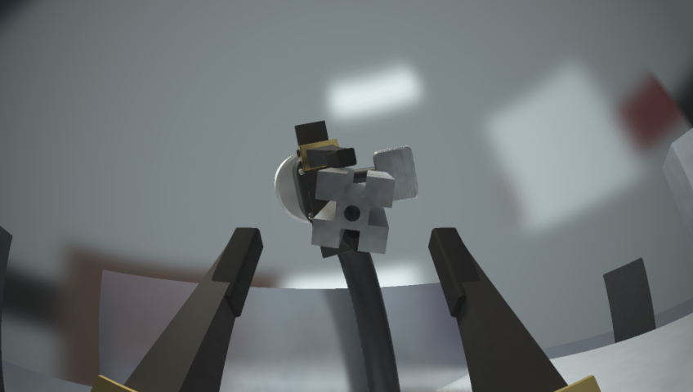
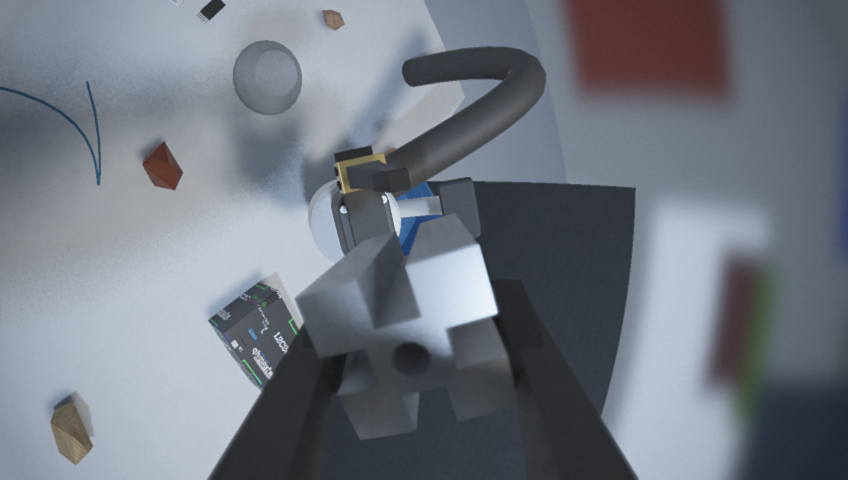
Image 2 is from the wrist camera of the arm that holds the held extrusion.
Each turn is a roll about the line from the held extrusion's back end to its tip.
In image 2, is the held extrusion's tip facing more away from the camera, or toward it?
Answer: away
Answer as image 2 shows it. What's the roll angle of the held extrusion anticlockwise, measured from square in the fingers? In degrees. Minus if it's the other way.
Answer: +17
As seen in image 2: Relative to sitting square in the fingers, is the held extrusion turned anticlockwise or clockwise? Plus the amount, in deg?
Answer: anticlockwise, 17°
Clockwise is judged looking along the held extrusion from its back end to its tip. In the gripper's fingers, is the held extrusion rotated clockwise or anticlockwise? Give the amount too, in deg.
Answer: anticlockwise, 17°
